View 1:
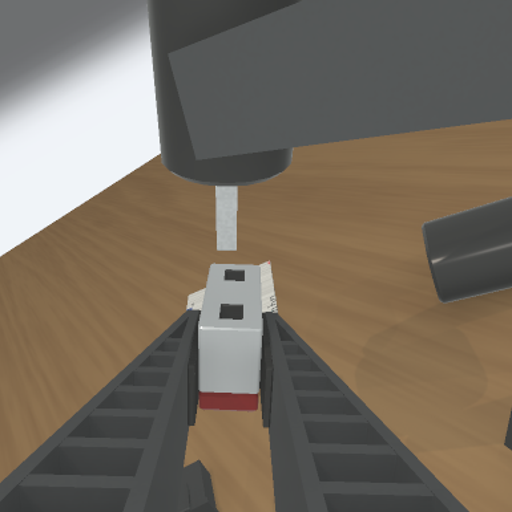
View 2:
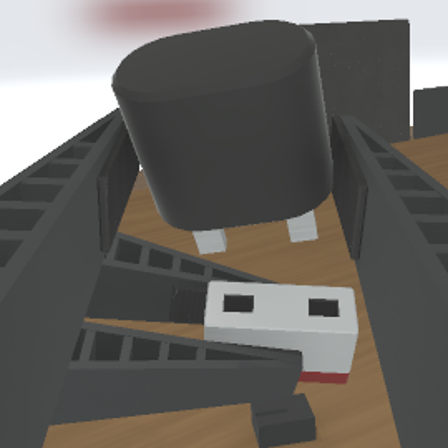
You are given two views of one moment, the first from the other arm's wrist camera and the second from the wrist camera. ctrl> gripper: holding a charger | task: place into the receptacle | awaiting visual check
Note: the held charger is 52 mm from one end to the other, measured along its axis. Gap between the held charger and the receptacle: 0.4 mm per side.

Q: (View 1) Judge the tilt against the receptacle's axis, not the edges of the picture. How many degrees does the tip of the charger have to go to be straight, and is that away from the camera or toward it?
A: 12.4°, toward the camera
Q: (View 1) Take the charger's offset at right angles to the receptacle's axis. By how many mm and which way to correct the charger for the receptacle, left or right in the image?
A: 2 mm right
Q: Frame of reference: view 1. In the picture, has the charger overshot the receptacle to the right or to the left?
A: It has overshot to the left.
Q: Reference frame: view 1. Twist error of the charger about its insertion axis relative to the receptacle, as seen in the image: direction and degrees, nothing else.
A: counterclockwise 2.0°
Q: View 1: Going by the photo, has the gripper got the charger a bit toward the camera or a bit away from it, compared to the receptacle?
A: A bit toward the camera, 7 mm.
